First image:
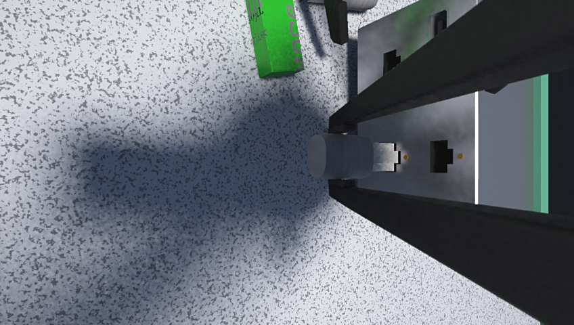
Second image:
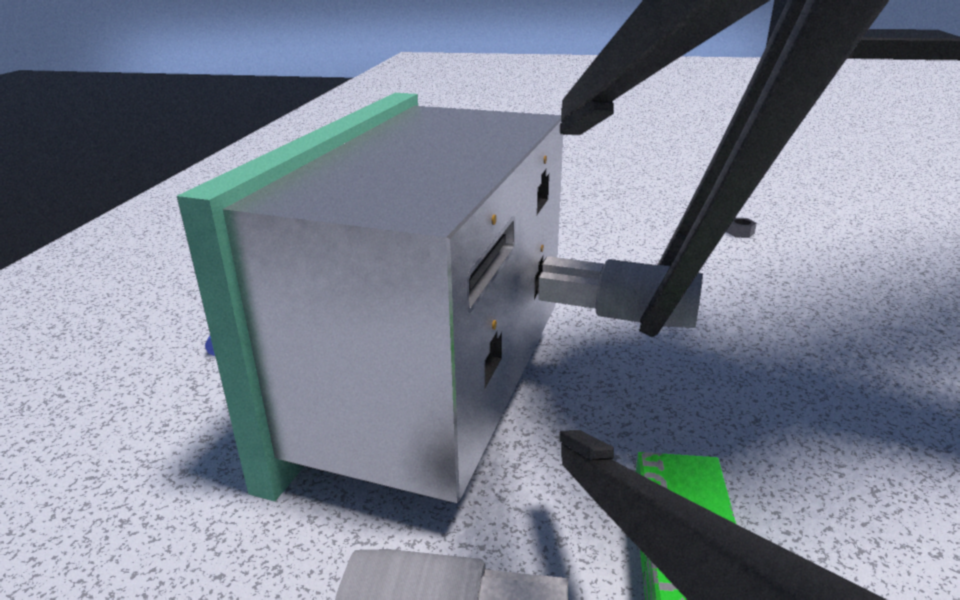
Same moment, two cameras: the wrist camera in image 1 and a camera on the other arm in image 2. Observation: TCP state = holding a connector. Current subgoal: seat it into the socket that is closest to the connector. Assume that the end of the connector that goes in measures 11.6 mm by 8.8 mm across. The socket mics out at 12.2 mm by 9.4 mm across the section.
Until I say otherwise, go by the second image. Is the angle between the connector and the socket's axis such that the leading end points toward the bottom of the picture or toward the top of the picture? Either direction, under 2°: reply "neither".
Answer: neither
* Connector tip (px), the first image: x=388, y=157
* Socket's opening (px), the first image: x=389, y=157
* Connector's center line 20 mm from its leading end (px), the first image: x=354, y=156
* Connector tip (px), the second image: x=543, y=279
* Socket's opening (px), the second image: x=540, y=278
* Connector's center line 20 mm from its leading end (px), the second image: x=621, y=289
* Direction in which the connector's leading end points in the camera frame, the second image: [-0.95, -0.14, 0.29]
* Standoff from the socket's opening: 0.10 cm
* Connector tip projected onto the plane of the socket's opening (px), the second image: x=540, y=278
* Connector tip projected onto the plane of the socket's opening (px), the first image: x=389, y=157
